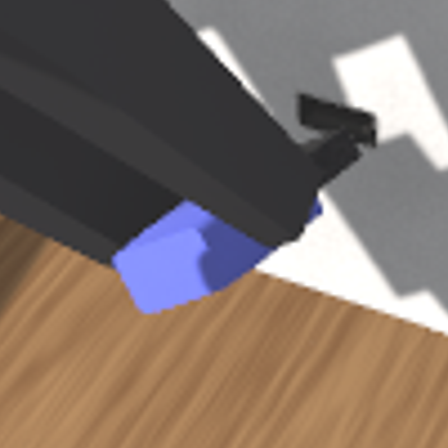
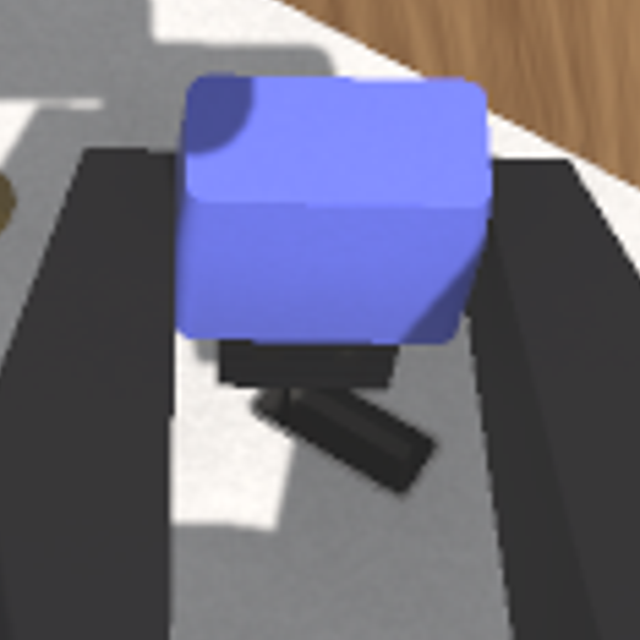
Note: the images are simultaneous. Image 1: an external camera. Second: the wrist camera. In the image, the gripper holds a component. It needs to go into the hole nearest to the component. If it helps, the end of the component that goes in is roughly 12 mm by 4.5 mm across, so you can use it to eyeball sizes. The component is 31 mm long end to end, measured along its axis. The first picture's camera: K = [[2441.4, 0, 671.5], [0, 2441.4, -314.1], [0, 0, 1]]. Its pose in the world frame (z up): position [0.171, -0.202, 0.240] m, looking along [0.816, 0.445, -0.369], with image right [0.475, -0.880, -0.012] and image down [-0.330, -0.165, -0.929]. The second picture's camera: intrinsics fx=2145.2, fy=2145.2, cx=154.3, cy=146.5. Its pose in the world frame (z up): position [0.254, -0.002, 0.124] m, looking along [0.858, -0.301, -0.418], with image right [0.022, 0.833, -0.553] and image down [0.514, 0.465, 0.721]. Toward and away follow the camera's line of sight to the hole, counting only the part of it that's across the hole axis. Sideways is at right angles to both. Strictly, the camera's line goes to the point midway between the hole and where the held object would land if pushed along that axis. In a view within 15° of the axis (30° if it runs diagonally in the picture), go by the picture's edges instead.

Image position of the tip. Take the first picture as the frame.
(326, 151)

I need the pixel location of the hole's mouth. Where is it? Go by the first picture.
(336, 120)

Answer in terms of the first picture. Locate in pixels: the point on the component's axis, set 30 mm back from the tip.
(172, 269)

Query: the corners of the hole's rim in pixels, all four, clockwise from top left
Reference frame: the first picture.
(296, 92), (374, 115), (376, 148), (299, 125)

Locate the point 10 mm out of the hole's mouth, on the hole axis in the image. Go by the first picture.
(291, 156)

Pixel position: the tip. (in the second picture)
(302, 360)

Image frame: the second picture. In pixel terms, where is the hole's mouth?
(345, 425)

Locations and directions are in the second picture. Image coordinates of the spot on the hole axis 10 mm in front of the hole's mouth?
(353, 366)

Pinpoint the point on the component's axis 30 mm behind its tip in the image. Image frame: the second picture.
(336, 144)

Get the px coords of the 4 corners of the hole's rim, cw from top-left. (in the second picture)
(289, 355), (439, 442), (403, 499), (251, 409)

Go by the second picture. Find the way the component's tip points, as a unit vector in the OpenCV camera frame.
[-0.01, 0.50, 0.87]

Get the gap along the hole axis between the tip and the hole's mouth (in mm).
7 mm

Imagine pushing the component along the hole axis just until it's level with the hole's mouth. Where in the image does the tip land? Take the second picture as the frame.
(298, 404)

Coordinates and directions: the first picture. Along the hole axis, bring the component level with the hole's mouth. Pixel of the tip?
(359, 124)

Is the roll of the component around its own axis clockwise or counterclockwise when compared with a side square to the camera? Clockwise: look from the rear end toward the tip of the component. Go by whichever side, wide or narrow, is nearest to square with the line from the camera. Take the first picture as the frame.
Clockwise

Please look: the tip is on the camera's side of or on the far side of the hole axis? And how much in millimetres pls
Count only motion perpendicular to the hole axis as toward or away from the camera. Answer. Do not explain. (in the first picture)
Camera's side, 3 mm

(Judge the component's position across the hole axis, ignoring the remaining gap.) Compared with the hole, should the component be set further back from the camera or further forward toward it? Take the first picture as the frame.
Further back

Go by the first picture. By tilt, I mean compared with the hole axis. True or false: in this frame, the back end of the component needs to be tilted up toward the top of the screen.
False

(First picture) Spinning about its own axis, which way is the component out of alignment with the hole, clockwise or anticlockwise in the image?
It's out anticlockwise.

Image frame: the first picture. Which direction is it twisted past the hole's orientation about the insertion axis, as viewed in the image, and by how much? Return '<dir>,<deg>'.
counterclockwise,32

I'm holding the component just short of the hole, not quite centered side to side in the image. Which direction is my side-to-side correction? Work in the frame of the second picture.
Rightward.

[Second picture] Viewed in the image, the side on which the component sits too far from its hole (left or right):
Left

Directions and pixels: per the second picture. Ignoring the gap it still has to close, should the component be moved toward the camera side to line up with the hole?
Yes
